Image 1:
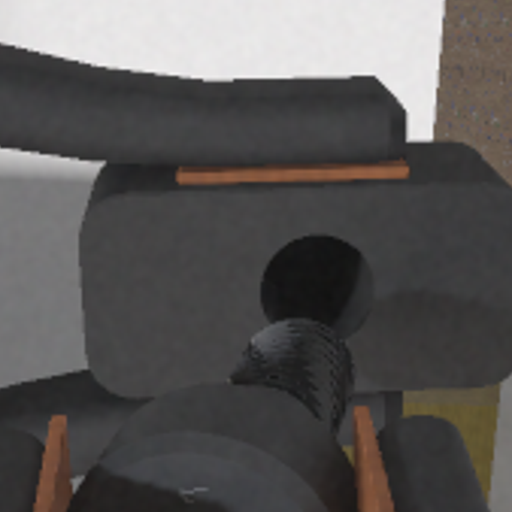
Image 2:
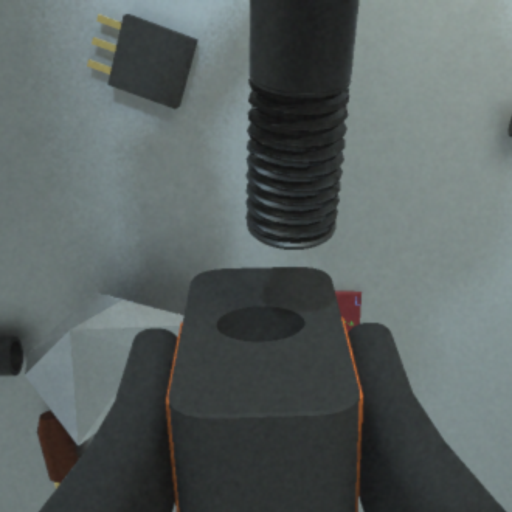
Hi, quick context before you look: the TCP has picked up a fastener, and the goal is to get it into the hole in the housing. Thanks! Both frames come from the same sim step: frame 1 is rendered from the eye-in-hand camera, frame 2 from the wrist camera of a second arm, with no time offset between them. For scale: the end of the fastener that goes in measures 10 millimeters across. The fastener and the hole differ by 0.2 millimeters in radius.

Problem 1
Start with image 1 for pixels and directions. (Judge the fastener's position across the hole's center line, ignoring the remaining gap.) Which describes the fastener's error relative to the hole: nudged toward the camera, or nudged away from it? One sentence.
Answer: It's nudged away from the camera.
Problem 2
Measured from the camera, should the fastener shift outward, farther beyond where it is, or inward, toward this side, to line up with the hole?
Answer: Inward
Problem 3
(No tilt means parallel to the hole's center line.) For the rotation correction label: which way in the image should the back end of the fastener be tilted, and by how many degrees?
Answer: Right, 14.0°
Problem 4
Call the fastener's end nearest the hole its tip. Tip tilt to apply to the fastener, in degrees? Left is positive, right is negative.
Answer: +14.0°
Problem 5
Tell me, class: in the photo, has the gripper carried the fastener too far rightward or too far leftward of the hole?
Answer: It has carried it too far leftward.
